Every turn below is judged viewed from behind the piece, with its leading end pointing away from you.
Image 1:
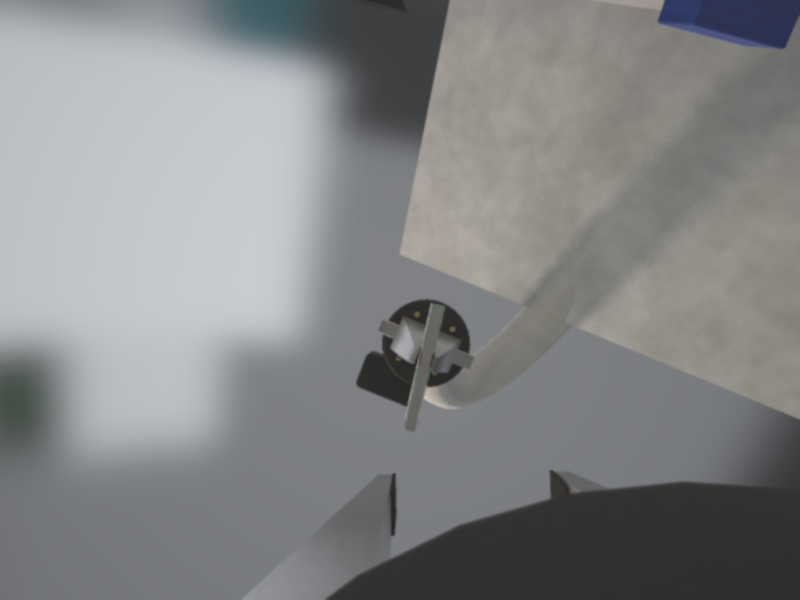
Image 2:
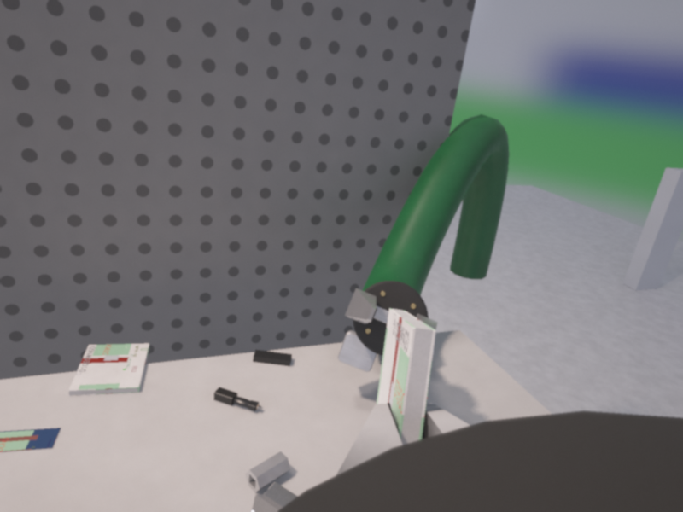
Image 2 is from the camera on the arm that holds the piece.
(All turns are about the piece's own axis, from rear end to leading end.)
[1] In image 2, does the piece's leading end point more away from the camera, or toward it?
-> Away

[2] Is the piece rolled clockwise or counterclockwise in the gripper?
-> Clockwise
